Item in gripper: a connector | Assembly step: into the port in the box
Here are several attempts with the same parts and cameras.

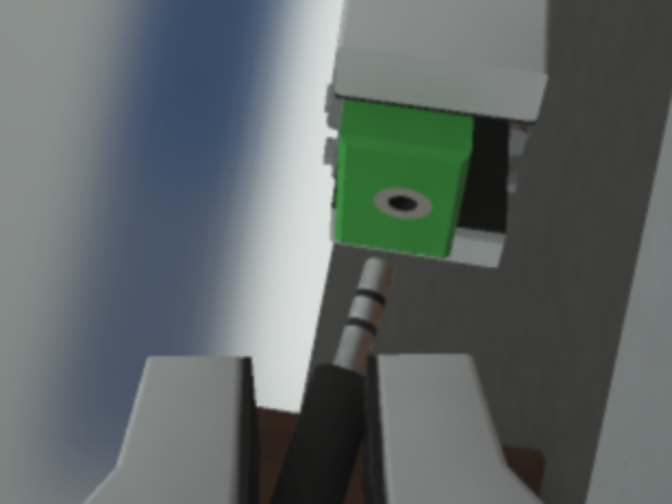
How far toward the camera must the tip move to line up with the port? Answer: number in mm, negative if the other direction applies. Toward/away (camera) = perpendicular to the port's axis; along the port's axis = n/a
-1.4
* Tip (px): [381, 262]
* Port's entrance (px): [402, 203]
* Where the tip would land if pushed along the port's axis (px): [389, 195]
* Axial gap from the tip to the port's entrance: 8.9 mm

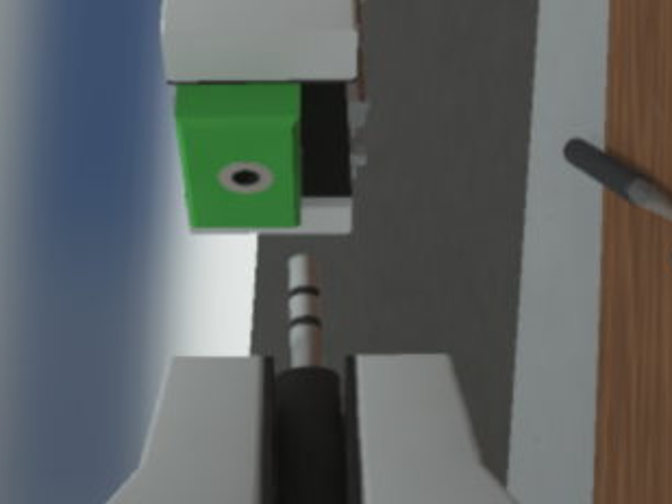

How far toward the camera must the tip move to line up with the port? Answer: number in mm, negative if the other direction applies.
-4.0
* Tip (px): [303, 257]
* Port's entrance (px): [246, 177]
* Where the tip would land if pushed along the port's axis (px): [302, 160]
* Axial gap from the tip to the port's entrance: 13.4 mm

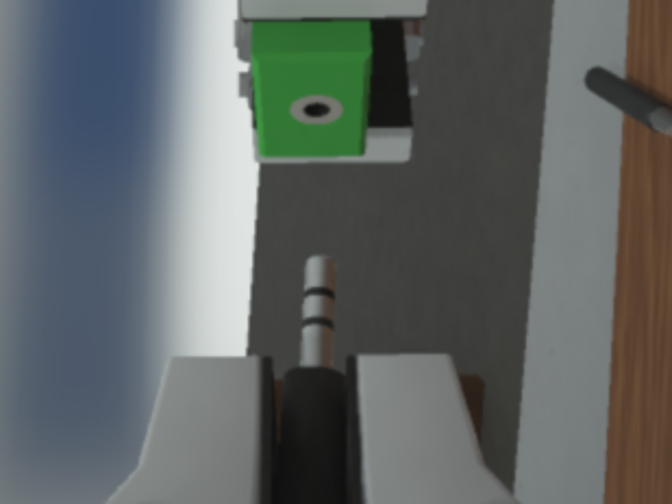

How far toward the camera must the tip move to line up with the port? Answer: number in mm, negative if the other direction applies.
-3.4
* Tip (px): [321, 259]
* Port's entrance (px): [316, 109]
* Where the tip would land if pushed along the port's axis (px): [317, 96]
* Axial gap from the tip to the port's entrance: 22.7 mm
